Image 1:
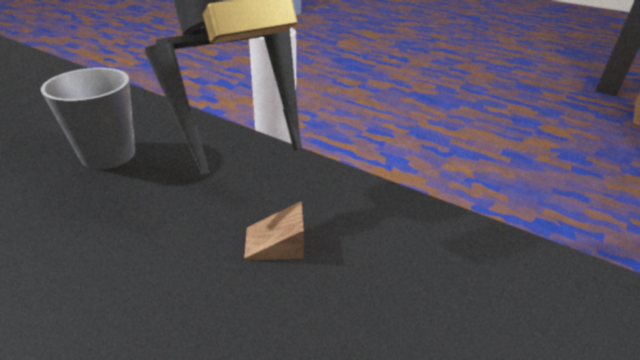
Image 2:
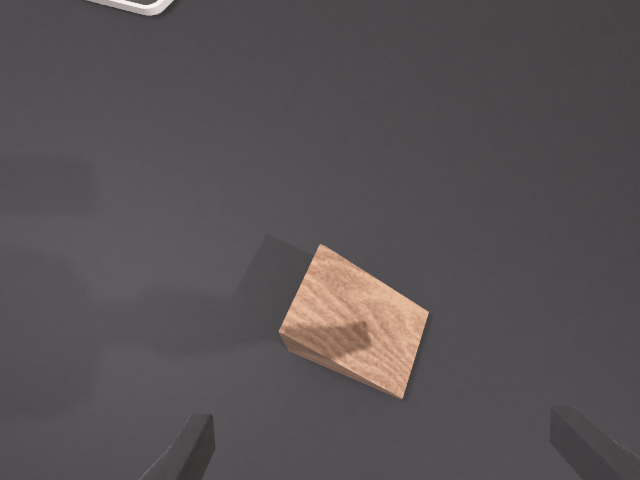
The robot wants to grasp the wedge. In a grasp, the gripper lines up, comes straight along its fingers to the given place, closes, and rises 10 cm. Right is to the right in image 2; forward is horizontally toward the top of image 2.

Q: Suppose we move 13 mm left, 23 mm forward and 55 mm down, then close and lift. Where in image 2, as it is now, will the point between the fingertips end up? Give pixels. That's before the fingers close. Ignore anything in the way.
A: (330, 369)

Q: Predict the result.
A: It slips out as the fingers close.

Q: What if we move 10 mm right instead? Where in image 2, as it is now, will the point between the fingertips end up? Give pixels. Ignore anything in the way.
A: (423, 427)

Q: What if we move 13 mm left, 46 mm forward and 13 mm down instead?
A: (327, 273)
